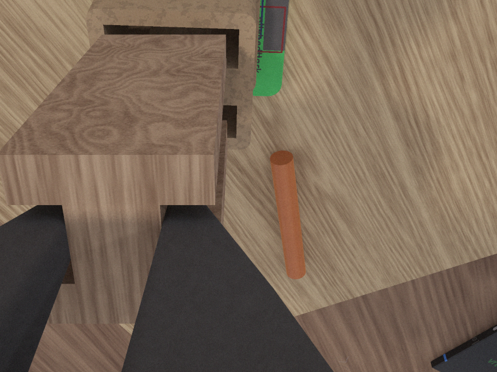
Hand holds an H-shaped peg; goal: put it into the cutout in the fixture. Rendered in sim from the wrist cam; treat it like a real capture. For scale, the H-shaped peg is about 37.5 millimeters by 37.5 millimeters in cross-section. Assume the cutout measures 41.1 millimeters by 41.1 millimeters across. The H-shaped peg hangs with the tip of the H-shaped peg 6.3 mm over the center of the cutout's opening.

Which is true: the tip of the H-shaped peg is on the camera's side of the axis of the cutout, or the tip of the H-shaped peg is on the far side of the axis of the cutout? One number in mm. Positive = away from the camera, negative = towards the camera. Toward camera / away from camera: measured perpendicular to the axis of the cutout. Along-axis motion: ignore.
-0.3

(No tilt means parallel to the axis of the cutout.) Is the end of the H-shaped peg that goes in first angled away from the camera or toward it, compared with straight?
away

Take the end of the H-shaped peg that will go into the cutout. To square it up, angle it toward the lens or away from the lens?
Toward the lens

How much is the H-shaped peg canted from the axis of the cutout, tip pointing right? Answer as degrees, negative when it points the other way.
2

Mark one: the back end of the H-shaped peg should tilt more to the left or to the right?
right

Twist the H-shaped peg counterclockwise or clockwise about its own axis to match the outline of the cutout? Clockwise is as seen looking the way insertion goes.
Clockwise

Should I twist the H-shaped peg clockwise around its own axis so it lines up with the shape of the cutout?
Yes
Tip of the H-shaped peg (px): (167, 94)
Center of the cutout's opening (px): (174, 85)
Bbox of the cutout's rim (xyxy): [105, 24, 238, 137]
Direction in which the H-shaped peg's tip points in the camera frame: [0.00, -0.47, 0.88]
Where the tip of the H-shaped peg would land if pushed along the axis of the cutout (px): (169, 83)
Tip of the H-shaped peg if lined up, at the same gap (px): (172, 96)
